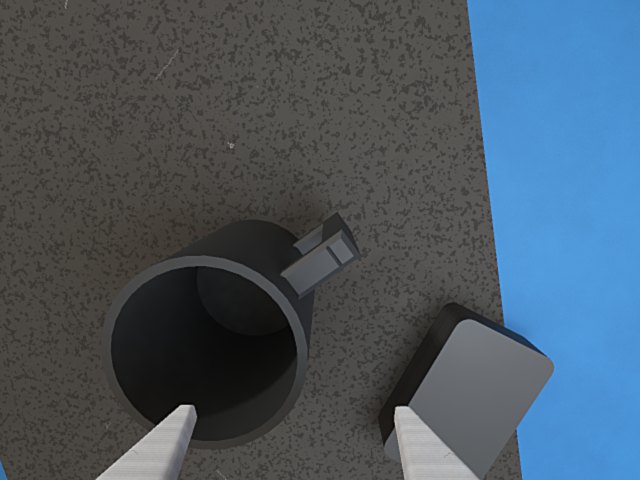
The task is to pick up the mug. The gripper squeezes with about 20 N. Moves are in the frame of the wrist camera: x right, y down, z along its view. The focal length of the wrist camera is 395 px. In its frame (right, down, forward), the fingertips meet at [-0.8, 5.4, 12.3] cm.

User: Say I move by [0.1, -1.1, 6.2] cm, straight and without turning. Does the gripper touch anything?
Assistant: Yes
